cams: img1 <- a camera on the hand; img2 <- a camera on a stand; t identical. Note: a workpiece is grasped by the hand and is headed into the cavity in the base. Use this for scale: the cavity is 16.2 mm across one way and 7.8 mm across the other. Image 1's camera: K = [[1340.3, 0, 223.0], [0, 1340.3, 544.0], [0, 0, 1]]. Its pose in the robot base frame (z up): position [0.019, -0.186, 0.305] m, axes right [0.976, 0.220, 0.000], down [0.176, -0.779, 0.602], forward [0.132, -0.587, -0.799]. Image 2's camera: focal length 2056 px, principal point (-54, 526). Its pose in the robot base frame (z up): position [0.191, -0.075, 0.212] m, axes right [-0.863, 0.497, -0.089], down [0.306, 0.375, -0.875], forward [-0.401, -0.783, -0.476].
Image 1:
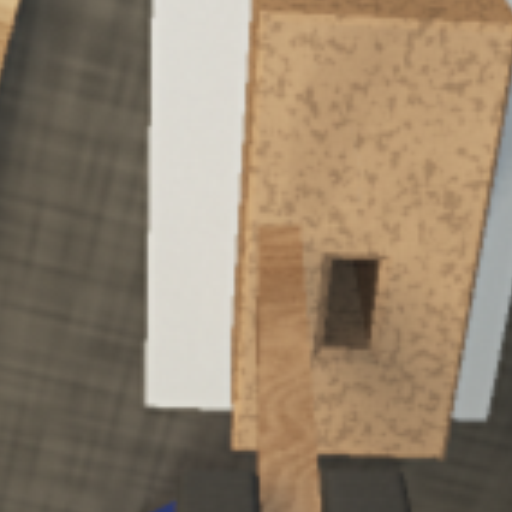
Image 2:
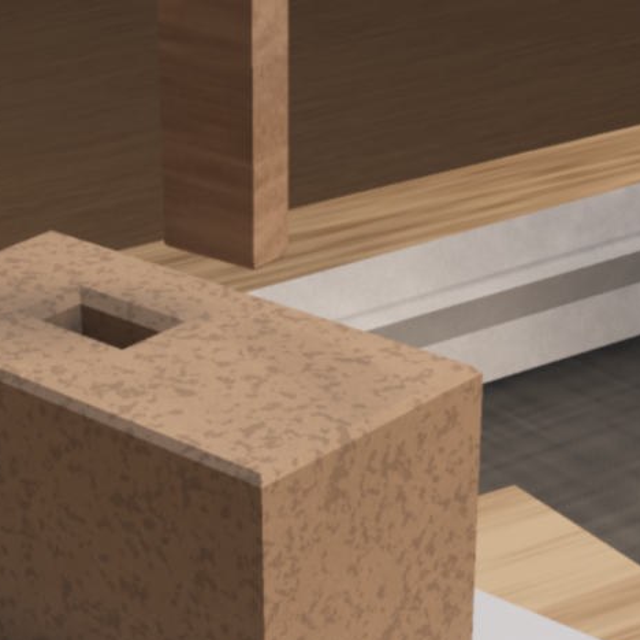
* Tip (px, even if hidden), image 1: (278, 270)
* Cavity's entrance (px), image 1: (351, 309)
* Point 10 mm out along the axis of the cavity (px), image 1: (356, 339)
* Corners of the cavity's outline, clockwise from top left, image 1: (332, 262), (381, 264), (369, 354), (322, 352)
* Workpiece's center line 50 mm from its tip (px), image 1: (284, 446)
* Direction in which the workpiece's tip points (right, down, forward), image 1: [0.02, -0.60, 0.80]
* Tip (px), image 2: (225, 251)
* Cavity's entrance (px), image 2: (100, 316)
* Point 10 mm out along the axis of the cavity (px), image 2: (96, 242)
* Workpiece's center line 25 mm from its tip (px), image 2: (222, 54)
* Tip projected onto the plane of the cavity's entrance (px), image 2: (226, 303)
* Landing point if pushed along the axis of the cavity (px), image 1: (276, 250)

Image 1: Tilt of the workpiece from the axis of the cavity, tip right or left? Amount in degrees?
Right, 1.0°

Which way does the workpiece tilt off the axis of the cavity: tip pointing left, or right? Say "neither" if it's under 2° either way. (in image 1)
neither

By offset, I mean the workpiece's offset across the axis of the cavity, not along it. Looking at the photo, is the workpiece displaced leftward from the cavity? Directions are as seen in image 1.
Yes

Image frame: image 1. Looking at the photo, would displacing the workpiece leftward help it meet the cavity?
No

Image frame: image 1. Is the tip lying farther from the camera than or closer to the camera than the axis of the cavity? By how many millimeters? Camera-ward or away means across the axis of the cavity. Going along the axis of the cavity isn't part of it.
Closer, 12.1 mm
